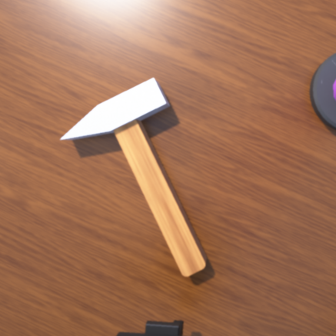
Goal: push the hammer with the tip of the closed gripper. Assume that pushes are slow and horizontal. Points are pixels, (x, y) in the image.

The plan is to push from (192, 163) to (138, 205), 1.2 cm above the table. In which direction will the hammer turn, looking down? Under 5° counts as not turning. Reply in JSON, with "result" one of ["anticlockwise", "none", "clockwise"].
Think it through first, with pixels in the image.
In the image, it goes mostly left.
The center of mass is at (127, 119).
The push's line passes below the center of mass.
Pushing left, below the center of mass, turns it clockwise.
Answer: {"result": "clockwise"}
